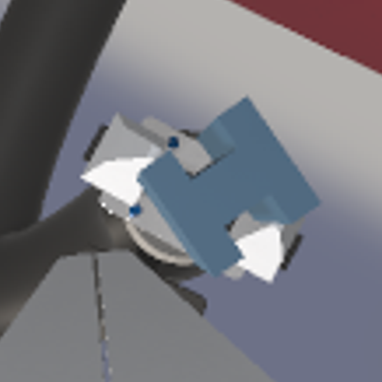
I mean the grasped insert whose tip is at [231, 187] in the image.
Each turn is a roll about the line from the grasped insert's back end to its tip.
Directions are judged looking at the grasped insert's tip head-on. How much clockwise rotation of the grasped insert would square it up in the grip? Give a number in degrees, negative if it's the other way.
-26
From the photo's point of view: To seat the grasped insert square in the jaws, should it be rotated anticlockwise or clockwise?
Anticlockwise
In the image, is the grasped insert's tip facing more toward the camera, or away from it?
Toward
